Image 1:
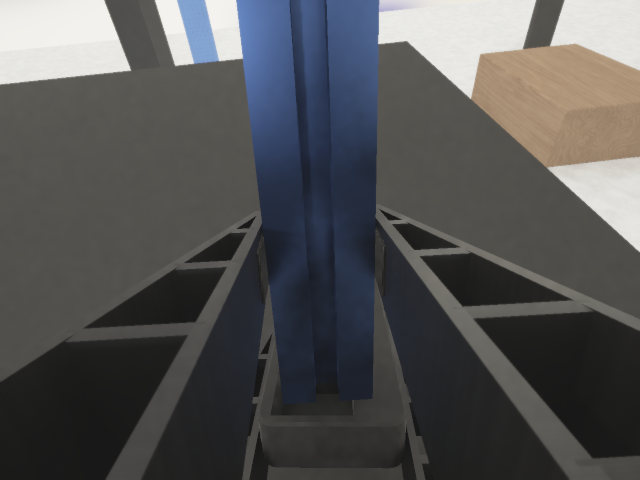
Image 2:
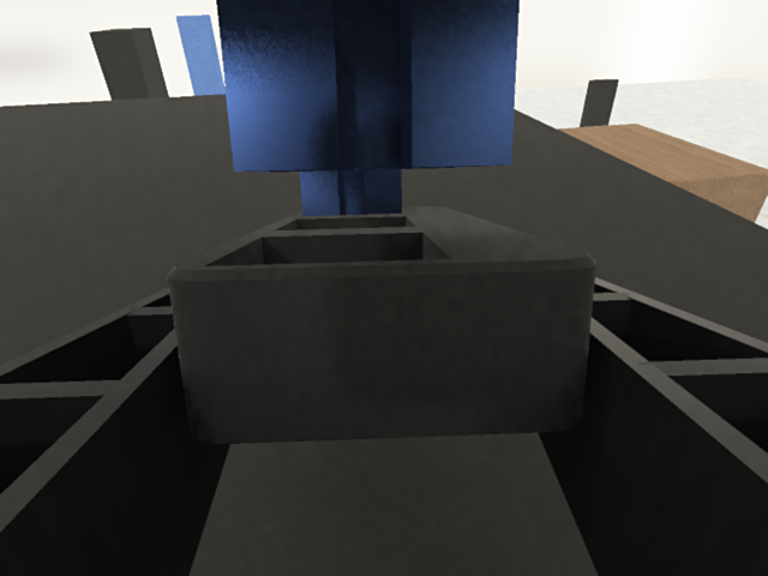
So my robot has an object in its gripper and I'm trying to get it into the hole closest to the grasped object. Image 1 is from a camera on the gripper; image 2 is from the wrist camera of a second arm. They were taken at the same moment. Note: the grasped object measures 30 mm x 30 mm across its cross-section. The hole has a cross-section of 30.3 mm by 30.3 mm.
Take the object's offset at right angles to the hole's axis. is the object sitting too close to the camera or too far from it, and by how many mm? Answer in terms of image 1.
too close to the camera, 5 mm
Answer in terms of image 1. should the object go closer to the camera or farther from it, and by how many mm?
farther from the camera, 5 mm
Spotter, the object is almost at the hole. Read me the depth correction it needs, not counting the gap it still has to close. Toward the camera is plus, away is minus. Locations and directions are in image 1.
-5 mm
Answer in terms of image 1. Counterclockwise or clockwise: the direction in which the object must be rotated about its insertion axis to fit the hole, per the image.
clockwise
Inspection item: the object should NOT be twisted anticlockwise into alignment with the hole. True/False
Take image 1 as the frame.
True
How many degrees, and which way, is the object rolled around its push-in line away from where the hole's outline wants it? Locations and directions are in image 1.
4° counterclockwise.
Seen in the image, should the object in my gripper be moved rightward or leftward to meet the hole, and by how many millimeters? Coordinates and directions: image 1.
Leftward, 5 mm
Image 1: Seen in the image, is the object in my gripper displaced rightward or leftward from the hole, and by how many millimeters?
Rightward, 5 mm
